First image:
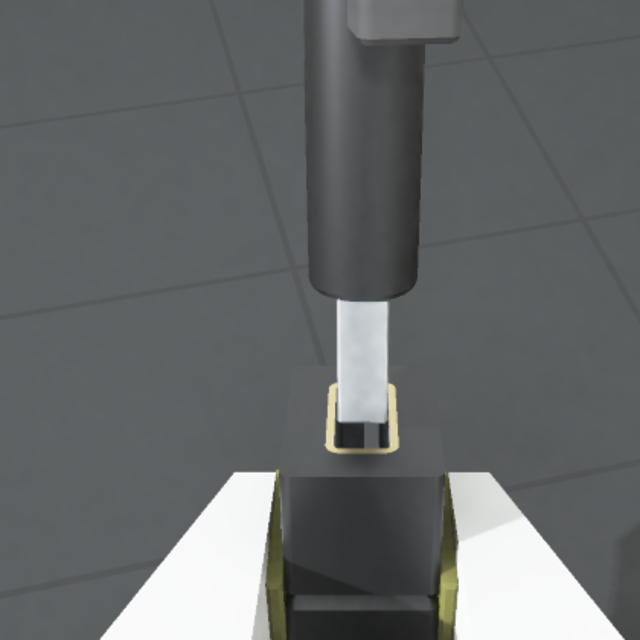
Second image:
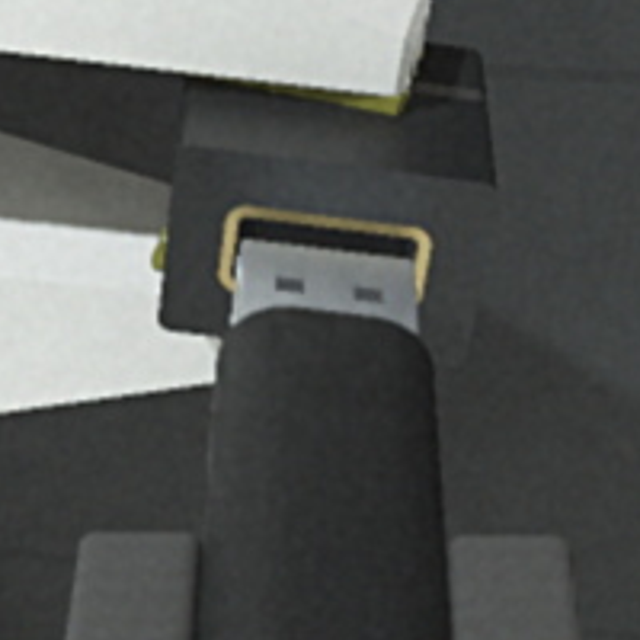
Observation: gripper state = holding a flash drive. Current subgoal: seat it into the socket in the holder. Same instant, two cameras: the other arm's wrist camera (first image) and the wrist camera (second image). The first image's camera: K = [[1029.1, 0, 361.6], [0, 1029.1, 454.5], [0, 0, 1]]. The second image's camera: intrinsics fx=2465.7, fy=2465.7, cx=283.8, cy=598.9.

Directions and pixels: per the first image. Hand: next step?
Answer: It's lined up and straight, so push it straight in.
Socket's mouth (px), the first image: (362, 415)
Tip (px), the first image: (362, 393)
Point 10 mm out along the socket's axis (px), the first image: (362, 319)
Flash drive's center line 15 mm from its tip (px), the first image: (363, 240)
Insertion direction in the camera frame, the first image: [0.00, 0.86, 0.51]
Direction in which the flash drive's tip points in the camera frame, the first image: [0.00, 0.86, 0.51]
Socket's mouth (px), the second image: (324, 259)
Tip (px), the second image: (324, 277)
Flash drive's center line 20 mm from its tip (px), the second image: (324, 436)
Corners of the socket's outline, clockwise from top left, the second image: (238, 214), (421, 238), (408, 303), (229, 280)
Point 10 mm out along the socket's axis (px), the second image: (324, 333)
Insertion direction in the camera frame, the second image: [0.02, -0.60, 0.80]
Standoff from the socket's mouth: 2 mm
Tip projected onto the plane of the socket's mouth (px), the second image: (324, 260)
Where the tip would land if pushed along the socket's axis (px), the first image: (362, 415)
